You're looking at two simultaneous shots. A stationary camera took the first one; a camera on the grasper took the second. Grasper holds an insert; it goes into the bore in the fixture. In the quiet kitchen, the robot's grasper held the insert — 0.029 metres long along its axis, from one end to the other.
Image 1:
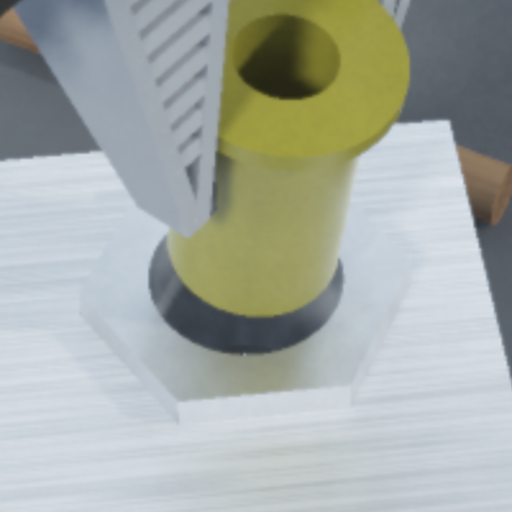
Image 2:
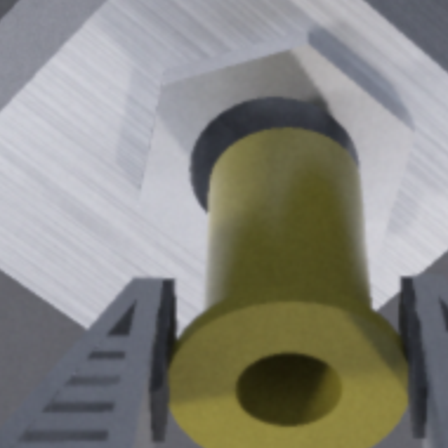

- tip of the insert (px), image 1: x=253, y=244
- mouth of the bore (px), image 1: x=245, y=276
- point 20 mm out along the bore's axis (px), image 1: x=245, y=137
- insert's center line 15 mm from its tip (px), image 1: x=269, y=149
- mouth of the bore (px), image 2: x=274, y=171
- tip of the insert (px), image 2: x=285, y=188
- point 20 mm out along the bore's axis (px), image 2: x=273, y=279
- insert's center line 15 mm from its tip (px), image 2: x=287, y=285
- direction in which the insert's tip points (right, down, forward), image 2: [-0.02, -0.56, 0.83]
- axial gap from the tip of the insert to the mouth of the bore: 3.6 mm
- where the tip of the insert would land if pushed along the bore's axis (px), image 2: x=285, y=170
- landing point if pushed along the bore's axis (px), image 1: x=253, y=268
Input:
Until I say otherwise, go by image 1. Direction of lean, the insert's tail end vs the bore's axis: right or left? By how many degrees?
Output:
6° right
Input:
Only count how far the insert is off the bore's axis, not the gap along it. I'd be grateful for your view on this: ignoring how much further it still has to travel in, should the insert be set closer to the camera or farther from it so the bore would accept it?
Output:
closer
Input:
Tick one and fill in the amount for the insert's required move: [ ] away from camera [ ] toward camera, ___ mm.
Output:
Toward camera, 1.0 mm
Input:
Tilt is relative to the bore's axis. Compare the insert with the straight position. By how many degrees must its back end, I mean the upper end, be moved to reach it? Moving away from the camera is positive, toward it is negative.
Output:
+5°
